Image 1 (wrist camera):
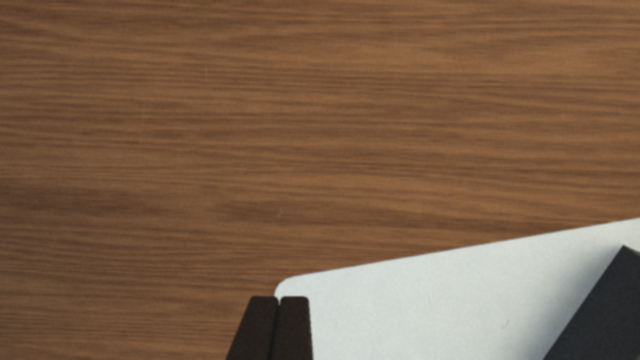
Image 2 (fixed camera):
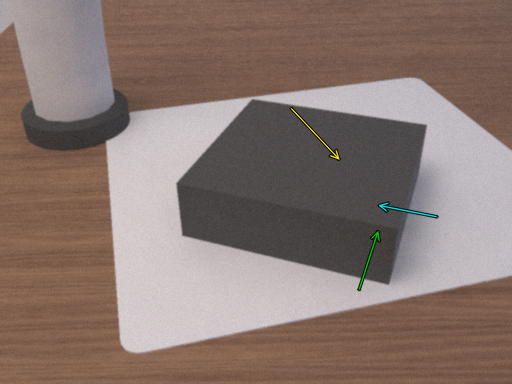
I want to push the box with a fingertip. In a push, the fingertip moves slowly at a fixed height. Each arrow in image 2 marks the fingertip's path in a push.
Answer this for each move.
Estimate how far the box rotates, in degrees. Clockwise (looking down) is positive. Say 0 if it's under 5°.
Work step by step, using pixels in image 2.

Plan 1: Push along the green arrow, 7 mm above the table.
Center of mass: [310, 177]
Path: [359, 289] to [377, 232]
Looking along the push, its line passes 52 mm right of the center of mass.
Pushing on the right turns it counterclockwise.
Answer: -23
